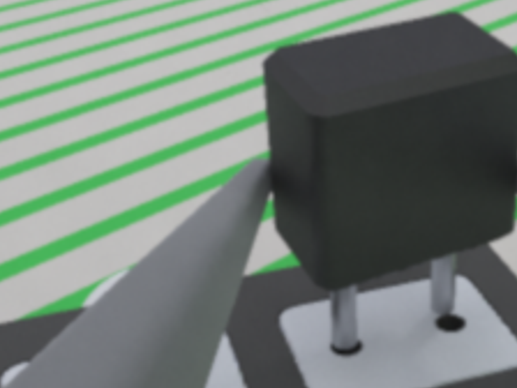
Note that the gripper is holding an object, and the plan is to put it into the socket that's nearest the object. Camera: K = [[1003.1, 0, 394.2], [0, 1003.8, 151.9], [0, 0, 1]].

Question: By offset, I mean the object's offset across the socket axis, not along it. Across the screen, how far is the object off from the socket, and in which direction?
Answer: 0.8 mm to the left

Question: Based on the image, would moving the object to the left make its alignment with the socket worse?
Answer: Yes

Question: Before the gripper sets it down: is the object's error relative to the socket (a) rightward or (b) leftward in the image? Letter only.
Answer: b

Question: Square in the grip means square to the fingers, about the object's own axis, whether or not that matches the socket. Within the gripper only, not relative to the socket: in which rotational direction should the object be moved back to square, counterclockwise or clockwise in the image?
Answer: Clockwise

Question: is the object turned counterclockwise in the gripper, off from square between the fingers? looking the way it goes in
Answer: yes

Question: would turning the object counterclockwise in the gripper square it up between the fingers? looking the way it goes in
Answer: no

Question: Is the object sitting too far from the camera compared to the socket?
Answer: Yes

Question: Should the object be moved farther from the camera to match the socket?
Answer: No

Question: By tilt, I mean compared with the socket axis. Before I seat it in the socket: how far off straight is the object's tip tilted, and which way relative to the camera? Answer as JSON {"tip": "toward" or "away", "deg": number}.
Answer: {"tip": "away", "deg": 5}

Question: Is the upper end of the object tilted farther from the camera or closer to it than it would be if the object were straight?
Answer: closer

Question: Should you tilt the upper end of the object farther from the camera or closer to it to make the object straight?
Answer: farther

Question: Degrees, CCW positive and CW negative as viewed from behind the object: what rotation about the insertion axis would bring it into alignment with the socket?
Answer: -7°
